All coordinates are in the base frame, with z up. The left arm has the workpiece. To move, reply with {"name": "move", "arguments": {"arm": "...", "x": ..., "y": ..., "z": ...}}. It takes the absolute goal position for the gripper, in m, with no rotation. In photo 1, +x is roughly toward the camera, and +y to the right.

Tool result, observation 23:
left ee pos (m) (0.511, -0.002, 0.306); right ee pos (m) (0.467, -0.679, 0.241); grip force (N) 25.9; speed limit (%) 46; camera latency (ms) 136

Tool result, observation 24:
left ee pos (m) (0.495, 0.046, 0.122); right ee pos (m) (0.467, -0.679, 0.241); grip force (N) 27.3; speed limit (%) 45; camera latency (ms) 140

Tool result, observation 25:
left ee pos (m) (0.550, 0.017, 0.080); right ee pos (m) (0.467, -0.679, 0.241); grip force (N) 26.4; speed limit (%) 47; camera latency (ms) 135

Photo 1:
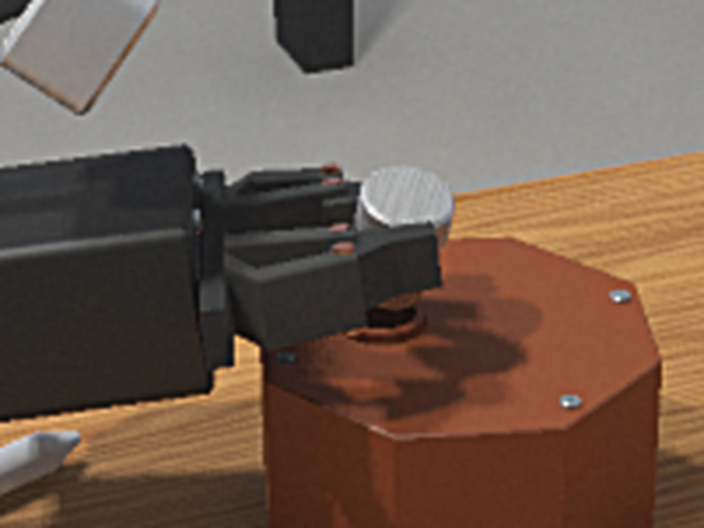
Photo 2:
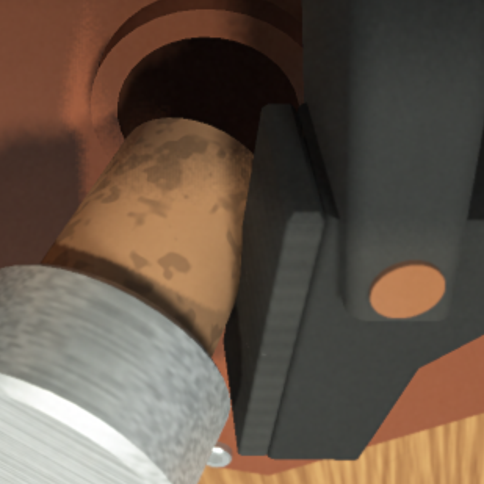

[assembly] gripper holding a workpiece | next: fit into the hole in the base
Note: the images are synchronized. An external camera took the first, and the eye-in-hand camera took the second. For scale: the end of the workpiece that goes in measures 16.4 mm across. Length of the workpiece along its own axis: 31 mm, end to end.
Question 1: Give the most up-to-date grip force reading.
26.4 N
